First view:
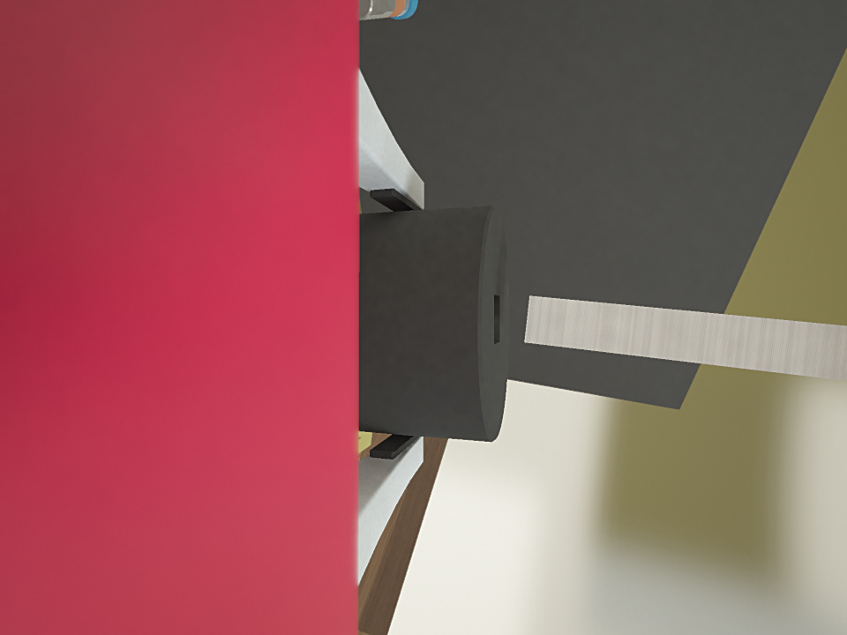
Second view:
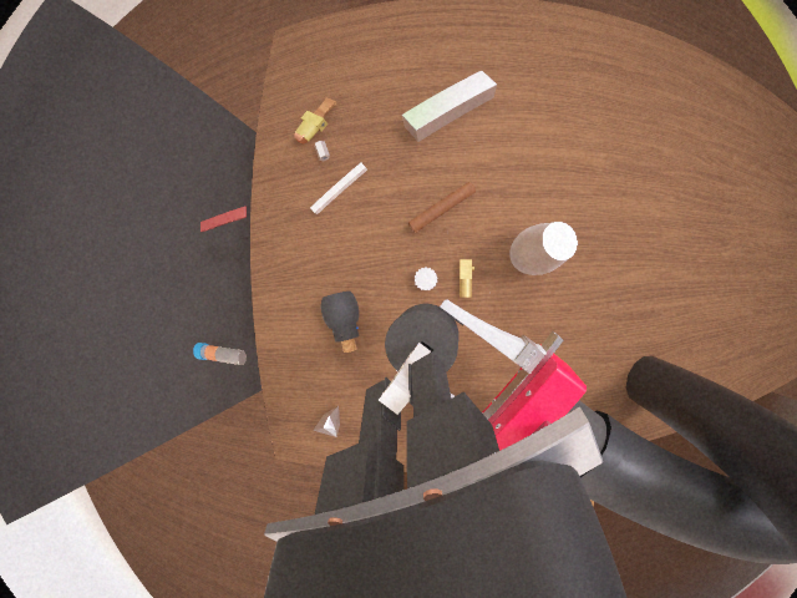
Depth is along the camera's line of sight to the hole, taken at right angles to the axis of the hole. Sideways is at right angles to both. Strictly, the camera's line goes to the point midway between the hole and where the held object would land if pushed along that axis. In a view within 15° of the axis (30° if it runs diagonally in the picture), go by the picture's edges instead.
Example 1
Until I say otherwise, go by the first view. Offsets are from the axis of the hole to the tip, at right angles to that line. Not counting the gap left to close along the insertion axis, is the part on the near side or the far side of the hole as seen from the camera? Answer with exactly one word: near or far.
far
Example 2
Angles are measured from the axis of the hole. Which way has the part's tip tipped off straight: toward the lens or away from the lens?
Toward the lens, by 2°.
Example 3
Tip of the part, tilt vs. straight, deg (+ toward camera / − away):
2°
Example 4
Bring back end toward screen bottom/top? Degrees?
Toward screen top, 6°
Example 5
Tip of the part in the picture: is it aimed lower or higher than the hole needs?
higher
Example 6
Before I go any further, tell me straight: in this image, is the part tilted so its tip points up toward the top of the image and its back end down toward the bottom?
Yes
